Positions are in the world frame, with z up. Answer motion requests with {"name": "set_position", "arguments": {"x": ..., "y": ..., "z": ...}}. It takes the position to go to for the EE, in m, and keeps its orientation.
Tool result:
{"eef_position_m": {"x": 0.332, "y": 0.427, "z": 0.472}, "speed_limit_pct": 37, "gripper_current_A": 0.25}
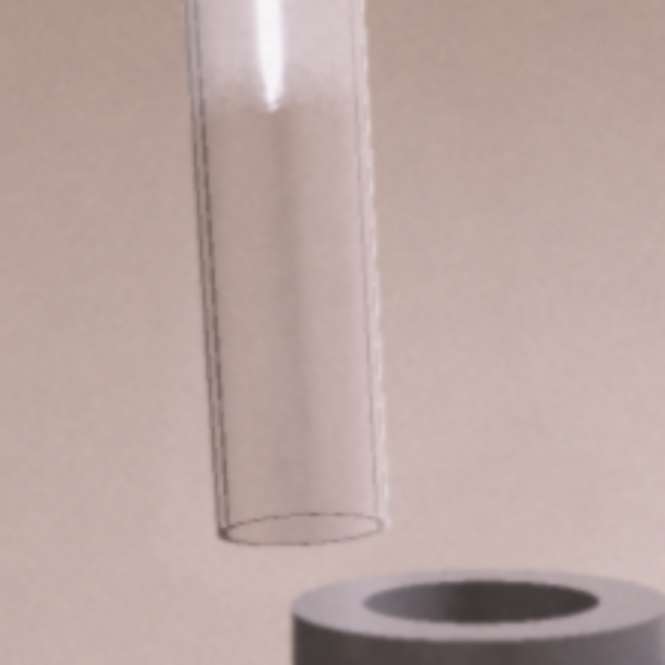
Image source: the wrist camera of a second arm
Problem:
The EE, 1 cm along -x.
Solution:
{"name": "set_position", "arguments": {"x": 0.322, "y": 0.427, "z": 0.472}}
